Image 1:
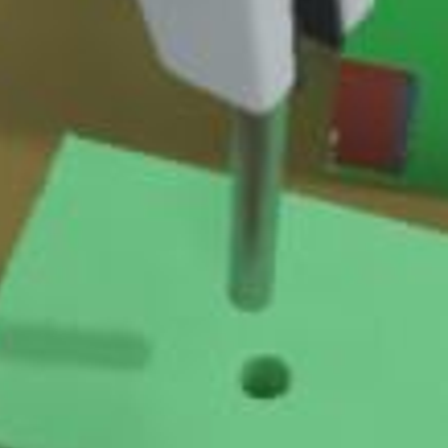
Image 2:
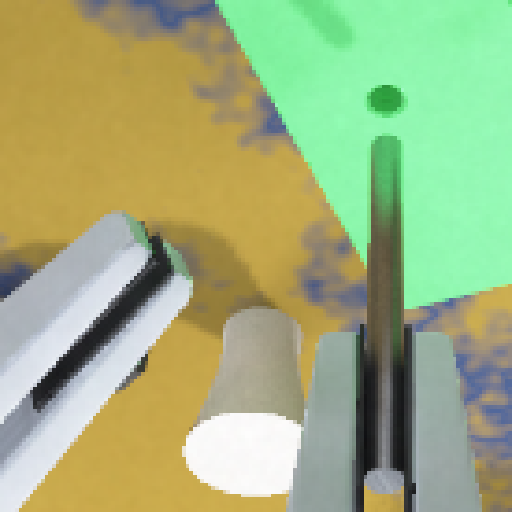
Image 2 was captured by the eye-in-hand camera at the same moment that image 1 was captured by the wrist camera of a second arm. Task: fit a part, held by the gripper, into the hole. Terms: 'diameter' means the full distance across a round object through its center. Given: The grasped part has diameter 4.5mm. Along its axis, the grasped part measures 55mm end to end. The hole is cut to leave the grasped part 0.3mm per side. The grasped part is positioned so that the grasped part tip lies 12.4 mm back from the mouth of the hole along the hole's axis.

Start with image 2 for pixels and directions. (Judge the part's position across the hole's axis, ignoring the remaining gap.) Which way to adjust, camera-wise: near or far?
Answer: Far.
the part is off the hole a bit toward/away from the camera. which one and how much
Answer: toward, 2 mm
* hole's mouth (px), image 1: [264, 374]
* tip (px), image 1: [250, 292]
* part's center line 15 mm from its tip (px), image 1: [255, 200]
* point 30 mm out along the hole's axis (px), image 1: [276, 197]
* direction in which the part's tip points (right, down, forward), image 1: [0.02, 0.63, 0.78]
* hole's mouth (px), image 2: [386, 101]
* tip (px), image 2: [386, 147]
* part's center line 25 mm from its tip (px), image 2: [385, 281]
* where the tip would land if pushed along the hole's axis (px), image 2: [386, 88]
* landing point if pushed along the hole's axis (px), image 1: [246, 361]
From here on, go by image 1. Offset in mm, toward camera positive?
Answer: -1 mm
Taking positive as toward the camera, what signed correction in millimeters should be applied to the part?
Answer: +1 mm
